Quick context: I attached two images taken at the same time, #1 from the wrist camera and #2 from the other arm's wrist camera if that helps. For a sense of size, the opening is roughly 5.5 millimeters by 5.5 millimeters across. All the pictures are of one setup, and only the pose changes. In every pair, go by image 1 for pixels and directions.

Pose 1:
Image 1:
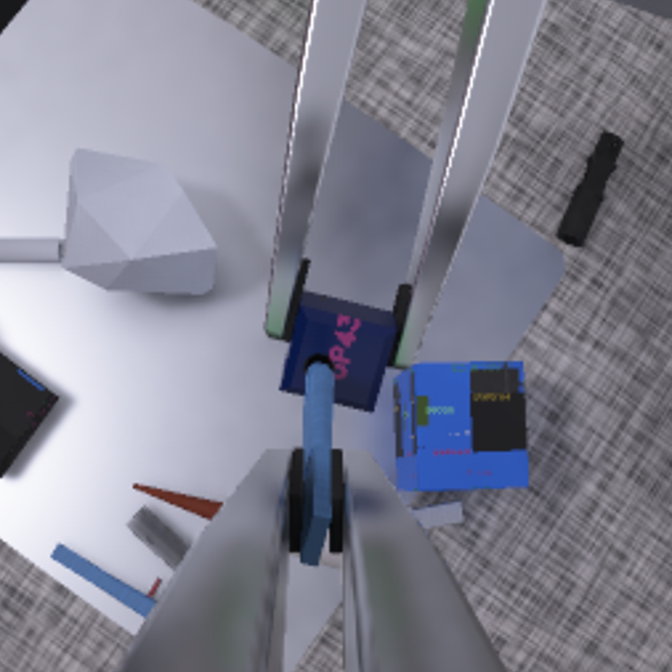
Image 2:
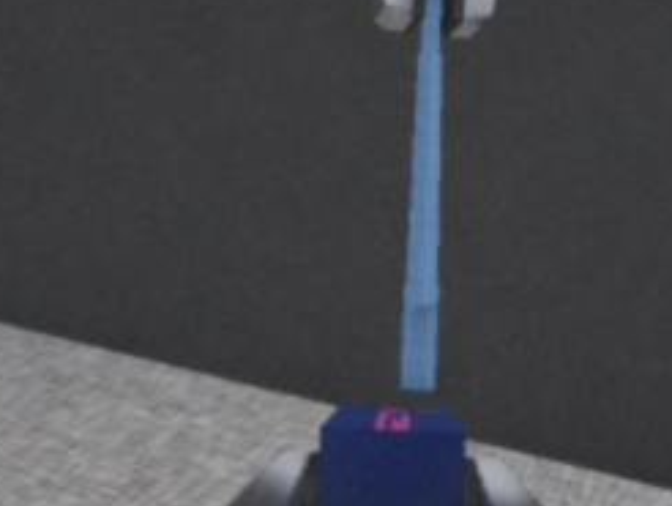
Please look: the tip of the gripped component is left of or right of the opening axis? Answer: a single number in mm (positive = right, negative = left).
0.0
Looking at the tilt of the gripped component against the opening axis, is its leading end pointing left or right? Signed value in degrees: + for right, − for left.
0

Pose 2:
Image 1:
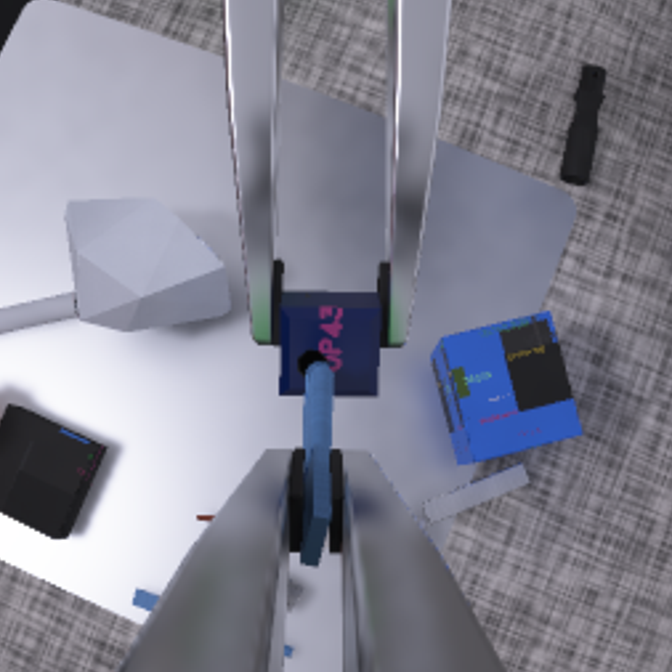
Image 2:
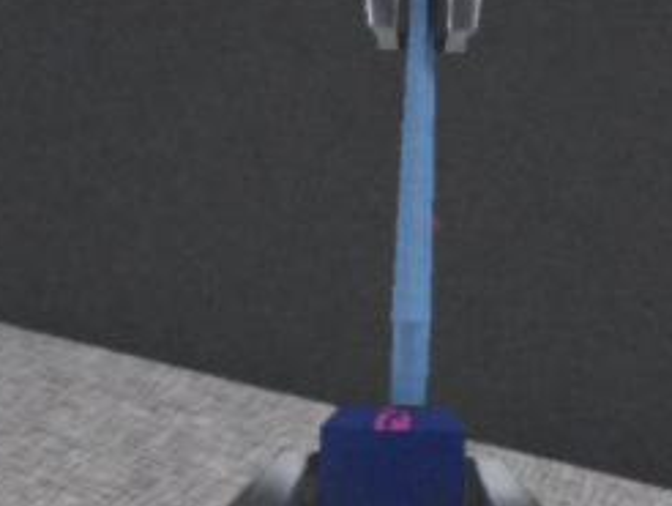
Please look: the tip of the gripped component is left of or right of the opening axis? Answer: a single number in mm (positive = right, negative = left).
1.3
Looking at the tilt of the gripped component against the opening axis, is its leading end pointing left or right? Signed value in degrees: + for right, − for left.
0

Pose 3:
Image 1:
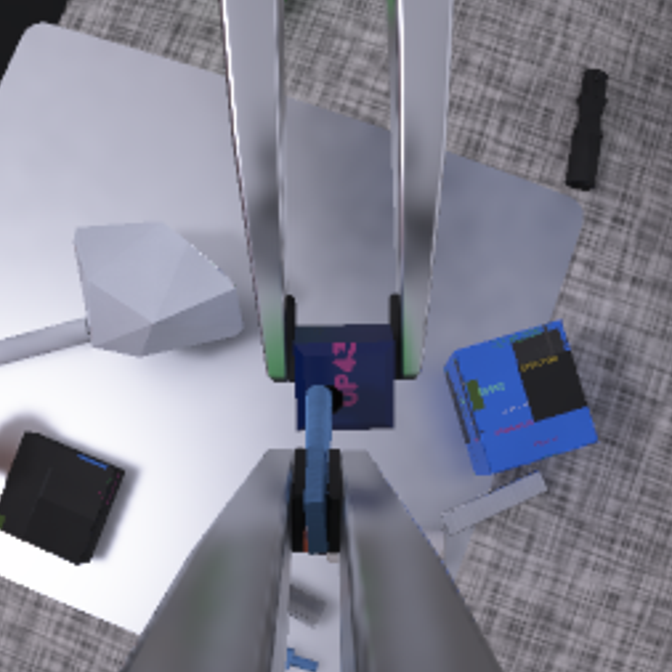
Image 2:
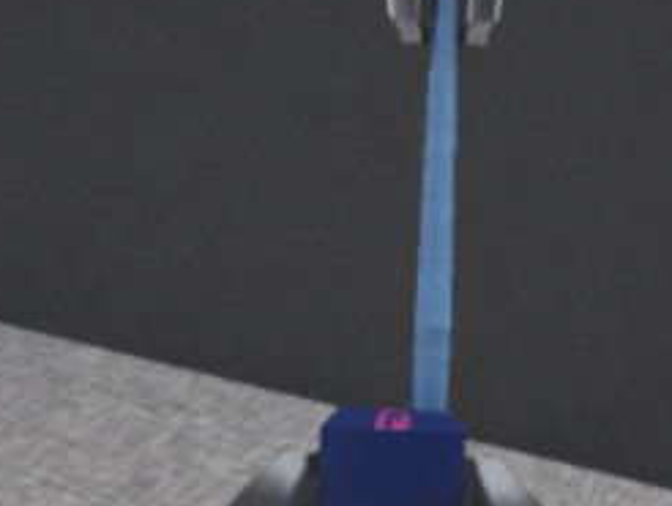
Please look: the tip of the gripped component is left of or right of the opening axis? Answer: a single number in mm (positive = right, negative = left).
-1.8
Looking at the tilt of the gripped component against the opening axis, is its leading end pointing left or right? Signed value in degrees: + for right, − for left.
0

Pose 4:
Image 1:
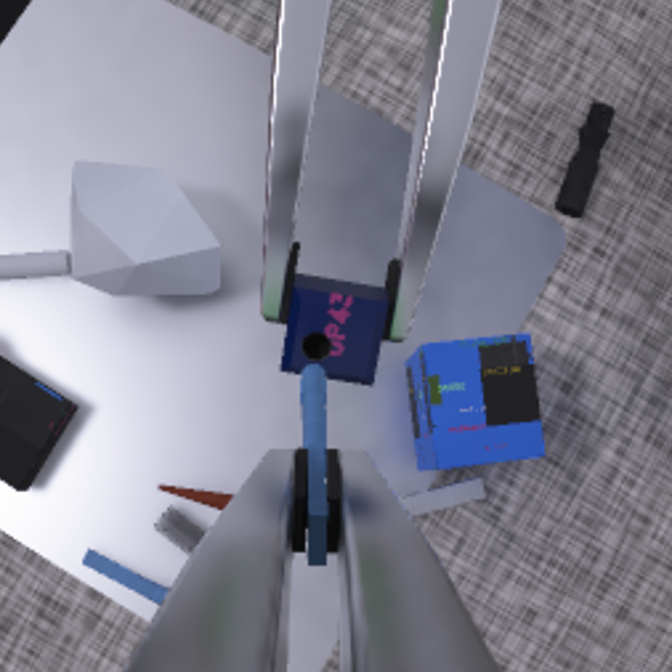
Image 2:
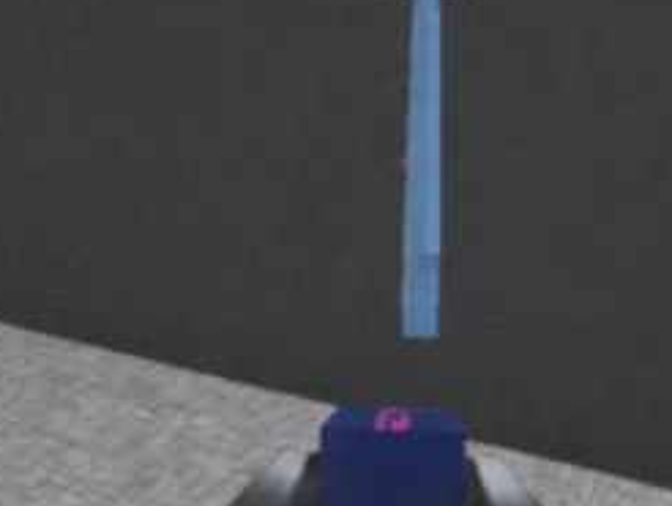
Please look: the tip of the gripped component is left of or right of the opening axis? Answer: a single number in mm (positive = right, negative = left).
-0.5
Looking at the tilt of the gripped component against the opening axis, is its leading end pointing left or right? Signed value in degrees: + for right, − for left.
-1

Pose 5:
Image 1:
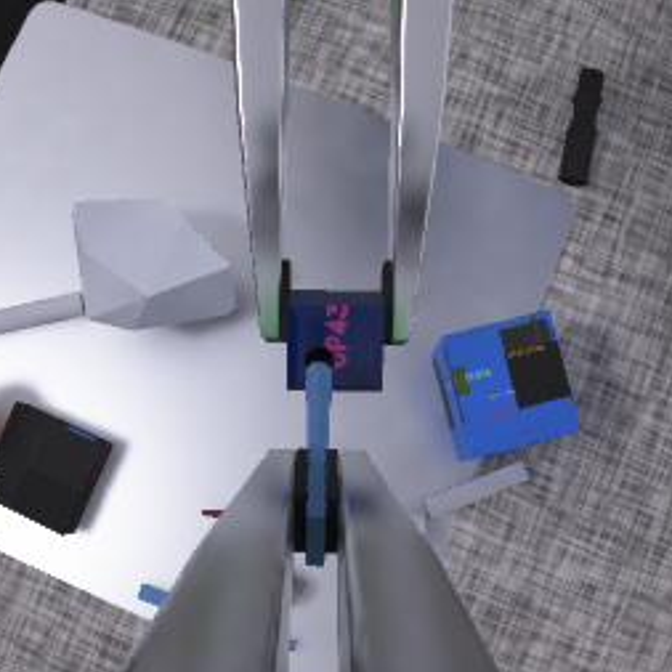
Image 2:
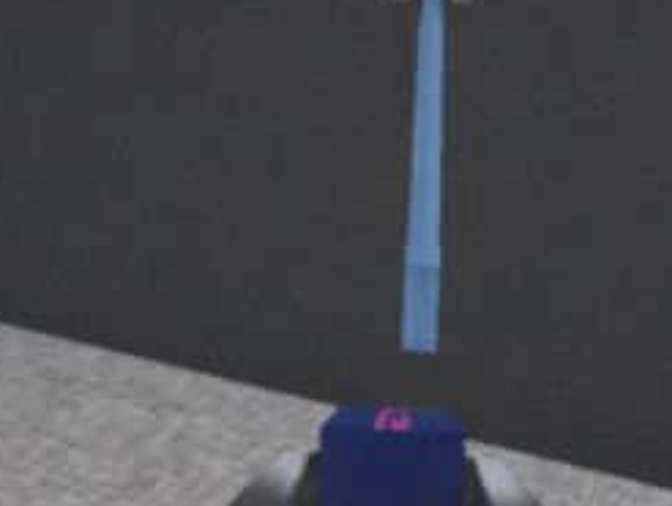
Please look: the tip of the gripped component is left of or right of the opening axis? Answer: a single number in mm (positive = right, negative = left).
0.0
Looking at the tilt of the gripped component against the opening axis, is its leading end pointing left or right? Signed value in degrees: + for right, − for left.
0
